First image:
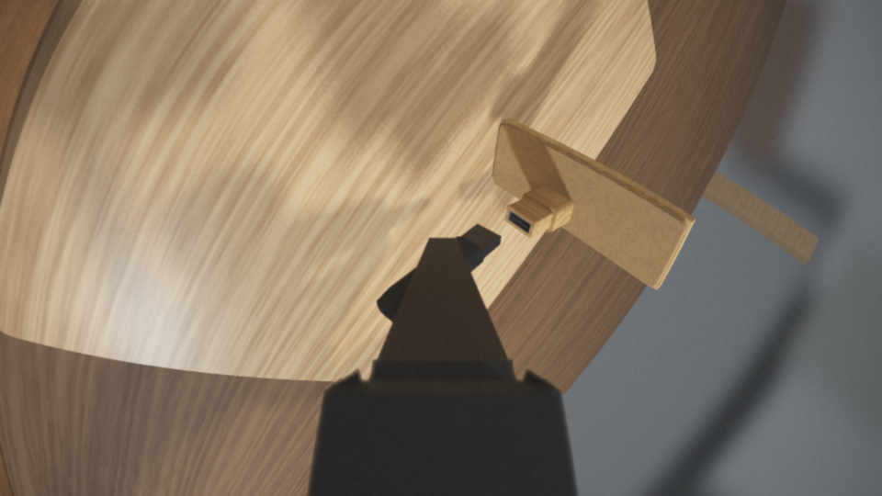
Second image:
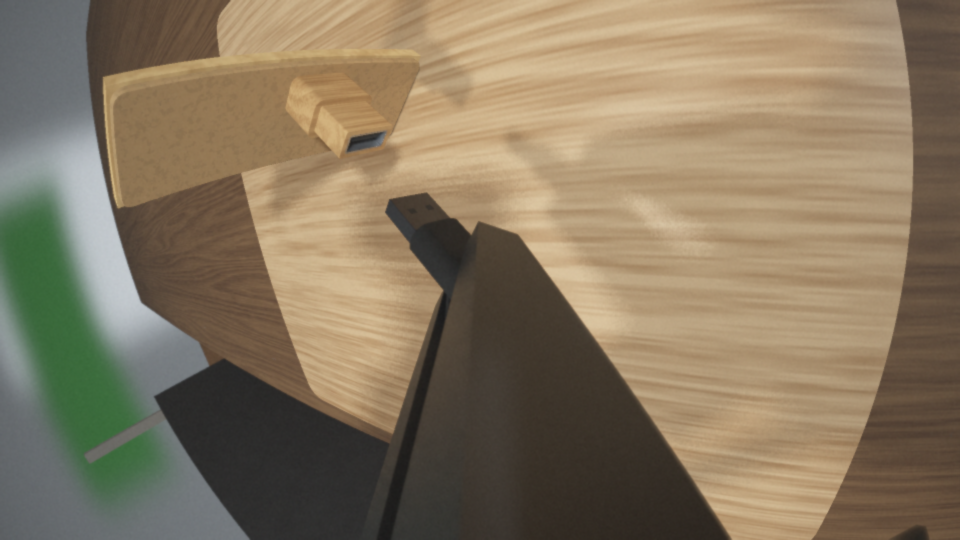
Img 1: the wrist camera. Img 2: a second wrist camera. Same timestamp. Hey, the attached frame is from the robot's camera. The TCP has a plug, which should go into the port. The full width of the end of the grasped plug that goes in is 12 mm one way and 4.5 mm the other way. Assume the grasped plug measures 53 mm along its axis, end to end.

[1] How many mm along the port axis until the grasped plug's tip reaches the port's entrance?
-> 20.8 mm
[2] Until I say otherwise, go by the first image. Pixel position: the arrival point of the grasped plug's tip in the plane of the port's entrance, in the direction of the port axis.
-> (523, 216)
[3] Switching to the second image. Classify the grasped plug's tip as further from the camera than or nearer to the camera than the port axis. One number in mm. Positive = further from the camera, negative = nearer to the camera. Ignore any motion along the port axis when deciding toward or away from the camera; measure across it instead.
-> +1.3
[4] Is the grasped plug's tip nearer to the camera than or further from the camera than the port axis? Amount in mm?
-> Further, 1.3 mm
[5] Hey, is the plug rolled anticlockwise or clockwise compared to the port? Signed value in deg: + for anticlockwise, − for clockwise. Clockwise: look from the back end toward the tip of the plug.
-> +1
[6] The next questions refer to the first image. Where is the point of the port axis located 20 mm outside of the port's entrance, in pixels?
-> (486, 238)
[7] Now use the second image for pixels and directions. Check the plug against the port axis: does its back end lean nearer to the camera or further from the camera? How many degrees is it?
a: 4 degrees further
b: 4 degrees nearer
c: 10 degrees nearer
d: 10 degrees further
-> c
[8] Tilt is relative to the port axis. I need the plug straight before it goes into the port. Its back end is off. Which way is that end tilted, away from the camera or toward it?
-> Toward the camera.
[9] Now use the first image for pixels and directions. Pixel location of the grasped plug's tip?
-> (489, 233)
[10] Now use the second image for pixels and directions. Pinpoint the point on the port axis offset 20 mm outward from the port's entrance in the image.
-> (412, 187)
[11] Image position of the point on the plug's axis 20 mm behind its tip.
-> (452, 256)
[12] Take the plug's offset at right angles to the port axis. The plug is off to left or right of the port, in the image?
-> Left
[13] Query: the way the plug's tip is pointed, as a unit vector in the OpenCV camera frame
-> [-0.62, -0.69, 0.37]
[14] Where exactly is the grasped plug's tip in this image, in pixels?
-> (405, 201)
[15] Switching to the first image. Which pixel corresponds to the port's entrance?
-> (519, 221)
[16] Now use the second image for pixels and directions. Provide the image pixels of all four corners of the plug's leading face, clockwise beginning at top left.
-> (388, 198), (427, 191), (421, 204), (384, 212)
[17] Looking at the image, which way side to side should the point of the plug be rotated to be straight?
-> Left
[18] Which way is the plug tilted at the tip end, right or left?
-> Right
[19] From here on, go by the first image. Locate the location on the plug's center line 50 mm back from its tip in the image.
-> (396, 307)
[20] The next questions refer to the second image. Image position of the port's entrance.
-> (366, 141)
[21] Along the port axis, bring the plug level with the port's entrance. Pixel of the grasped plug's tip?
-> (358, 153)
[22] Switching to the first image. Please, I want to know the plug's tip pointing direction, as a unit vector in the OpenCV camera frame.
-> [0.67, -0.50, 0.56]
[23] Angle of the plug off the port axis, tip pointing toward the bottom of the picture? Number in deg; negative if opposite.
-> -10
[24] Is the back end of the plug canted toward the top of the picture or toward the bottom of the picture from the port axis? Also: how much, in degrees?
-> Down, 10 degrees
